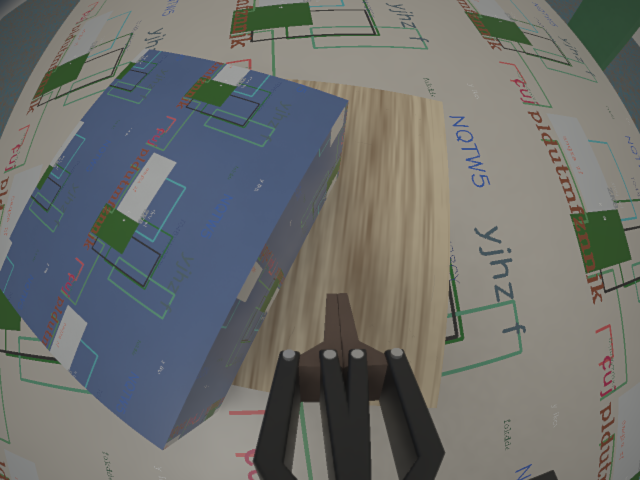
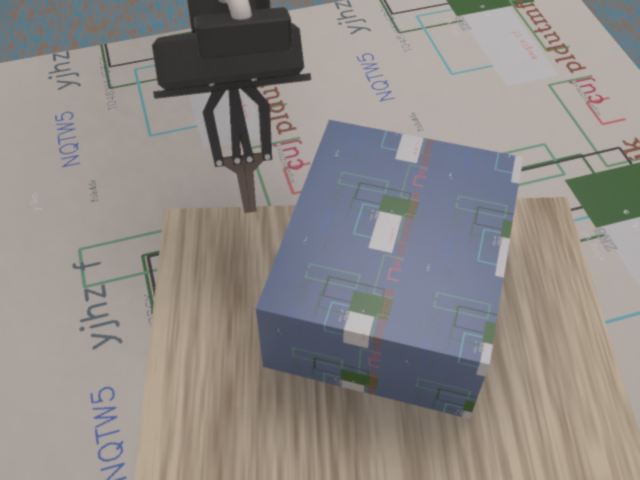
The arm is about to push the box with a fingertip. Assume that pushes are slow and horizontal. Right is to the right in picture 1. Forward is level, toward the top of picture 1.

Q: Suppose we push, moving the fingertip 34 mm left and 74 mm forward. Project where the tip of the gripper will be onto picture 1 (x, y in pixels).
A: (275, 181)

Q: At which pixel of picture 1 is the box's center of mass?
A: (161, 220)

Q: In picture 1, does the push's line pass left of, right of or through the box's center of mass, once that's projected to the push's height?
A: Right of it

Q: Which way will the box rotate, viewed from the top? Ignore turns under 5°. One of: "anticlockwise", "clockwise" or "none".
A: anticlockwise

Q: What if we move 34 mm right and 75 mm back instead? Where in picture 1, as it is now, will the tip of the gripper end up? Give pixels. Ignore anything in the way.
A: (400, 446)

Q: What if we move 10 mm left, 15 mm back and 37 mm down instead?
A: (317, 339)

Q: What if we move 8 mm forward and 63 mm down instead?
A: (330, 307)

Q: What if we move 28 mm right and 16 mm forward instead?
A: (388, 281)

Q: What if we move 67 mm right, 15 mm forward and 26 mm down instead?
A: (437, 288)

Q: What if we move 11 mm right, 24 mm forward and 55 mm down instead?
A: (346, 283)
